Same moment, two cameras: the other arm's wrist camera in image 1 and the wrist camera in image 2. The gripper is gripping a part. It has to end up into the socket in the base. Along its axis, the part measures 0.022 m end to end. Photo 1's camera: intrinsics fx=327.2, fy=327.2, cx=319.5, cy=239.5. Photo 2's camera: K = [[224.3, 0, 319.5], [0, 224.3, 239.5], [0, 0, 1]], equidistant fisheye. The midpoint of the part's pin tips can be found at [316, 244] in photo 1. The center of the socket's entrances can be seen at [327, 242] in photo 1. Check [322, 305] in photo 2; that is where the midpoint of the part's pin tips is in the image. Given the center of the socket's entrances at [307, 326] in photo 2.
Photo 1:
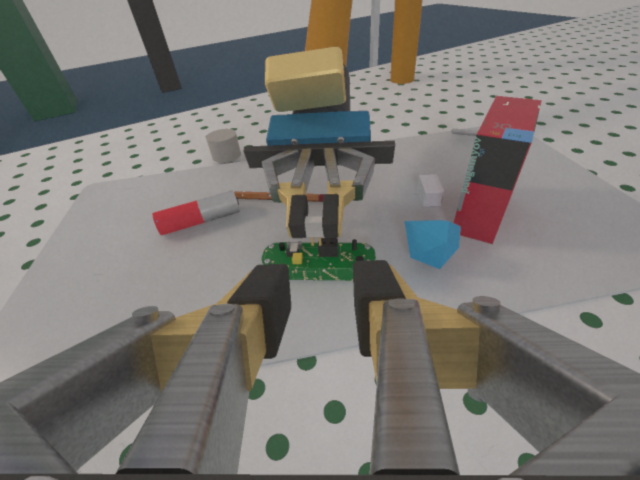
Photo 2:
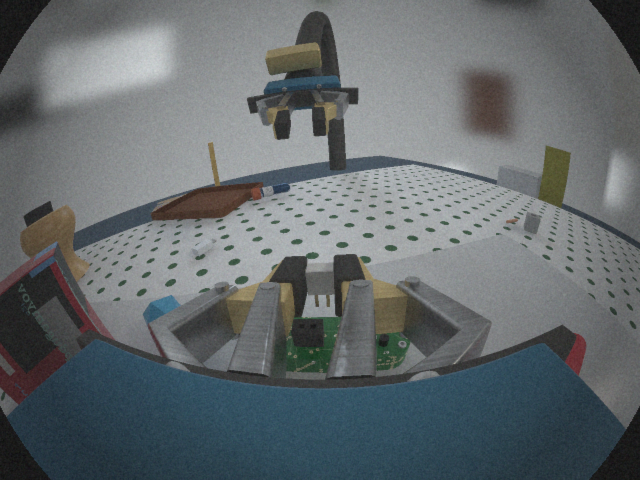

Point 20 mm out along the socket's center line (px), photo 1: [326, 220]
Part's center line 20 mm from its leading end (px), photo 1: [314, 221]
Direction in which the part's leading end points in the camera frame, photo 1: [0.07, 0.75, 0.66]
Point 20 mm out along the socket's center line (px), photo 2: [302, 293]
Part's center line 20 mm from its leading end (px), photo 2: [320, 270]
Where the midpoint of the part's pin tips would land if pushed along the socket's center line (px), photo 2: [323, 313]
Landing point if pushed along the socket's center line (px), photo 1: [317, 250]

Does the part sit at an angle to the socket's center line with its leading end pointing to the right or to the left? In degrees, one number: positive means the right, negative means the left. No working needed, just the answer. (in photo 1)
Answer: 0

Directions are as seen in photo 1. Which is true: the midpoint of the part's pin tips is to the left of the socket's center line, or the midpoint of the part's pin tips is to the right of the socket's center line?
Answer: Left

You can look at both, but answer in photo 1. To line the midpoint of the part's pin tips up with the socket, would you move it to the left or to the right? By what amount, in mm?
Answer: Right, 8.0 mm

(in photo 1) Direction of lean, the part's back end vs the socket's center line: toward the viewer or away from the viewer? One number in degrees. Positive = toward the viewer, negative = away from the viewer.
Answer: 0

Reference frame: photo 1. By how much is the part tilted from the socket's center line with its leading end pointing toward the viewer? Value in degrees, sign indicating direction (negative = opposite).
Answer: 0

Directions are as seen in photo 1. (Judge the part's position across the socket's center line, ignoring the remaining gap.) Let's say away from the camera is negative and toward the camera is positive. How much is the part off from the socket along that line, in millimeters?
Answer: +6.9 mm

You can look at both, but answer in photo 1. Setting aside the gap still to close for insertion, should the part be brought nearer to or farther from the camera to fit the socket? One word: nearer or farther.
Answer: farther
